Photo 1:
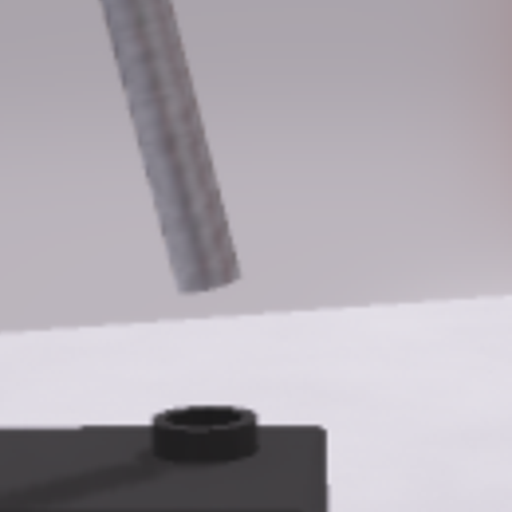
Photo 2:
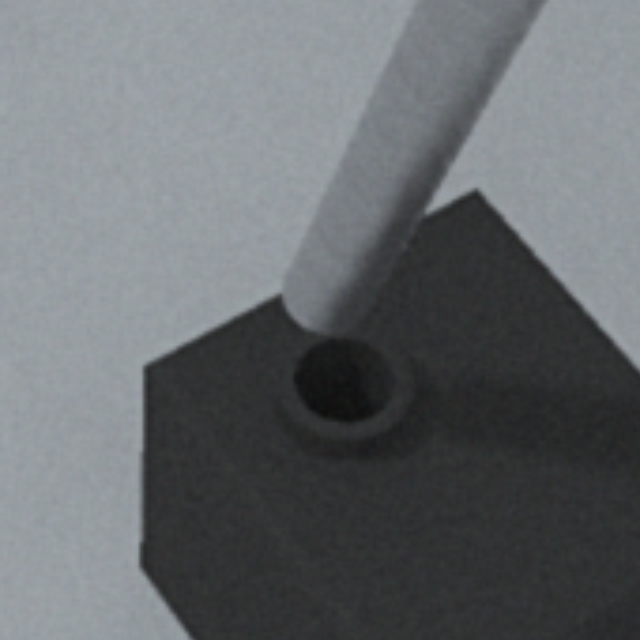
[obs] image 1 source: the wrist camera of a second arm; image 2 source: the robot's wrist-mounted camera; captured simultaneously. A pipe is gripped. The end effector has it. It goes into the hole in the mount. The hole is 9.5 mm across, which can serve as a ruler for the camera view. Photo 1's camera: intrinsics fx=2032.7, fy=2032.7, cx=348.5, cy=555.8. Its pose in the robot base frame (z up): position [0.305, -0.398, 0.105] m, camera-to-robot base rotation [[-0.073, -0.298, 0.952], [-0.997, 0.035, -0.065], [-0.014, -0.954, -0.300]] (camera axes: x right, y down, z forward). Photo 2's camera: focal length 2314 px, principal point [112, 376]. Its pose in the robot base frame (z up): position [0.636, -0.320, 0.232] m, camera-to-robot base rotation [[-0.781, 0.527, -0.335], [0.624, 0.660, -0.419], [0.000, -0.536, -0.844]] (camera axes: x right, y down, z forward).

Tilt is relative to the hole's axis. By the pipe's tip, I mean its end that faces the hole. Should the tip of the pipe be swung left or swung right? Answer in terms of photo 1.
It should be swung left.
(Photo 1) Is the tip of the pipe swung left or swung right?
It's swung right.
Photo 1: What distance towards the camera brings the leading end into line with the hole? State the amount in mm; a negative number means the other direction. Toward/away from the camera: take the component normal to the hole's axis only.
3
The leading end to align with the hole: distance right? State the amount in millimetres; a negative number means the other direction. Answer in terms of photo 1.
-1
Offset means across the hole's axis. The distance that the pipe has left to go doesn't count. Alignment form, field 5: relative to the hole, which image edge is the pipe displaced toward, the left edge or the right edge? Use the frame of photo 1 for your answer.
Right edge
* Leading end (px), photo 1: [209, 284]
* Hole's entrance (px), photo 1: [204, 417]
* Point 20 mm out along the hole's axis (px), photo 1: [198, 253]
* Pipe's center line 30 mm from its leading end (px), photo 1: [144, 35]
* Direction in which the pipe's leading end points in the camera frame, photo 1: [0.23, 0.92, 0.30]
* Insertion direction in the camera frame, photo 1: [0.01, 0.95, 0.30]
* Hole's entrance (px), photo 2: [344, 380]
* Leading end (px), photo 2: [326, 293]
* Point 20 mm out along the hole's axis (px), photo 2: [363, 257]
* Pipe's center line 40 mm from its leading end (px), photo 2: [445, 66]
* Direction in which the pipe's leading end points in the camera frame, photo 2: [-0.13, 0.38, 0.92]
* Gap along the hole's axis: 16 mm
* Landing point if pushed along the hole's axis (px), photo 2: [313, 387]
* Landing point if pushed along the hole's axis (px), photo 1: [213, 411]
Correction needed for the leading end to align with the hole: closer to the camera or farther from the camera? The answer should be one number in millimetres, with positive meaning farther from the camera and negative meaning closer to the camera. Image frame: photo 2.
1
